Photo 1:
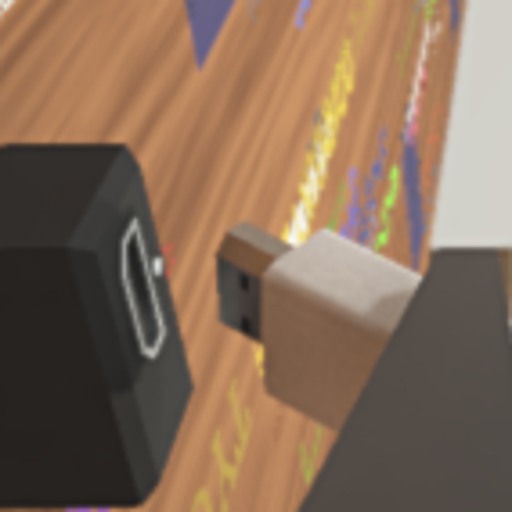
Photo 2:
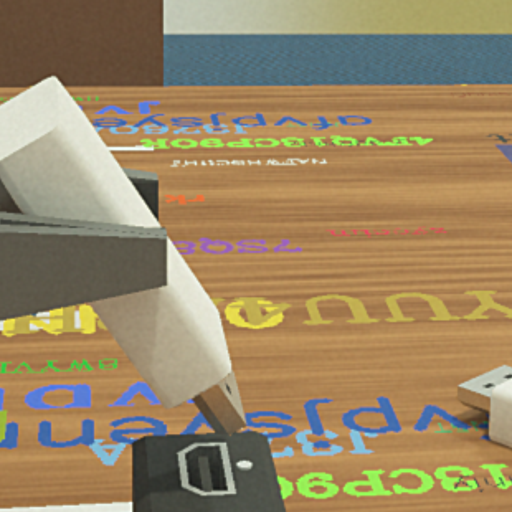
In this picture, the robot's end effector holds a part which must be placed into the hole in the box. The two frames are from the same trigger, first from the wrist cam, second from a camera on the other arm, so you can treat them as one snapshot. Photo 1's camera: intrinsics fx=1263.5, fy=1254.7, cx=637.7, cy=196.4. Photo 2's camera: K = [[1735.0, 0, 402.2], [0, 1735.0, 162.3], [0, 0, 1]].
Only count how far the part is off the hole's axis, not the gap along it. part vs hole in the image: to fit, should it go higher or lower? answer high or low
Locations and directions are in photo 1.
low
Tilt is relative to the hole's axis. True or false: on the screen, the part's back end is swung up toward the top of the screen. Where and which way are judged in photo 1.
False
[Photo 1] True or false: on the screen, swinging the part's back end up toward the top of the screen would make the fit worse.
False
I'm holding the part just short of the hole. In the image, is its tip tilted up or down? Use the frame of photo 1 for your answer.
Up
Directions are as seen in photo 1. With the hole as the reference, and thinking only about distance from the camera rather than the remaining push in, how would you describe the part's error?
Further from the camera than the target
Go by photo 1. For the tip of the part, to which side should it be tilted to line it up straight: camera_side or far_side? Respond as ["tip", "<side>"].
["tip", "camera_side"]
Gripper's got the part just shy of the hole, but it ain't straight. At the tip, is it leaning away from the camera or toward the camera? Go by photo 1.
Away
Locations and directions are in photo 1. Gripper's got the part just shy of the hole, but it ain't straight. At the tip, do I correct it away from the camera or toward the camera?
Toward
